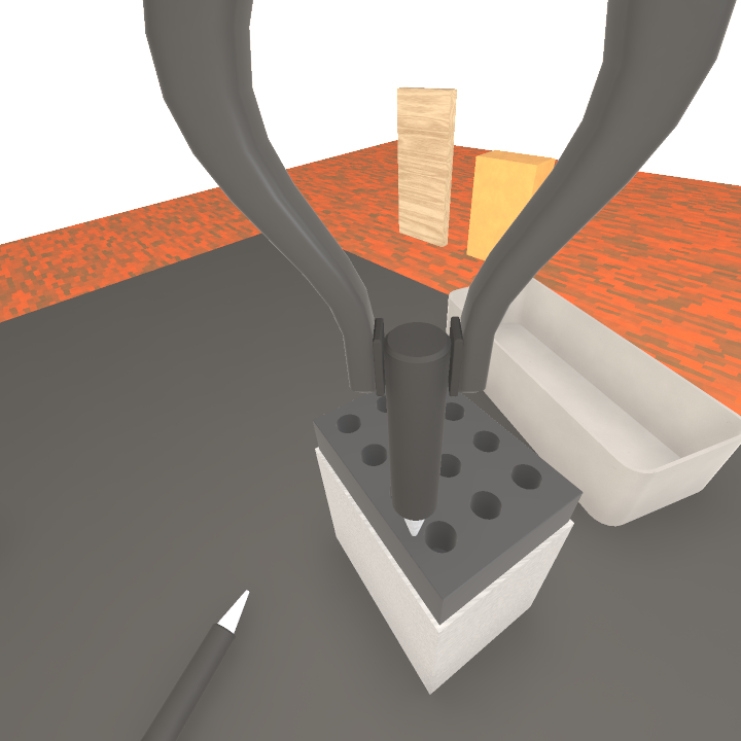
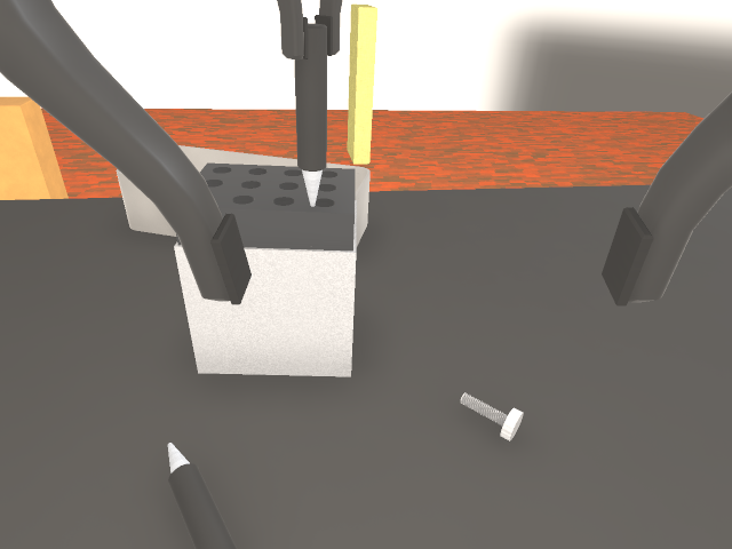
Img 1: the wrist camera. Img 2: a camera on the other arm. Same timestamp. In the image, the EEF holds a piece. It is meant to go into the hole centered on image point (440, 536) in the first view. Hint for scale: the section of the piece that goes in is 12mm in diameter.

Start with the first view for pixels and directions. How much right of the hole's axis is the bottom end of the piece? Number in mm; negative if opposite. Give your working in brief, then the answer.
Leading end at (414, 533), hole at (440, 536)
Gap along the axis ≈ 1.4 mm
Pushed straight in, it lands at (414, 535)
Its miss has a component of 26.6 px left
Scale that way ≈ 2.62 px/mm
Offset = 26.6 / 2.62 = 10.2 mm
Answer: -10.2

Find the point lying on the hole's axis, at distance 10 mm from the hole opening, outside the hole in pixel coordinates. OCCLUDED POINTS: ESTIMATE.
(441, 523)

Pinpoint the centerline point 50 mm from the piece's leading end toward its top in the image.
(415, 452)

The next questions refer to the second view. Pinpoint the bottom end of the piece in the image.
(312, 205)

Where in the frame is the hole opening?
(324, 202)

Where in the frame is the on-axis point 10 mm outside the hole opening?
(324, 186)

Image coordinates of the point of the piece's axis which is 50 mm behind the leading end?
(311, 117)

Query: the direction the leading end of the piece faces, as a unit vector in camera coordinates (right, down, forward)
[-0.05, 0.85, 0.53]

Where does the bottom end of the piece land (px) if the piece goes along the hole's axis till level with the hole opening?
(312, 208)
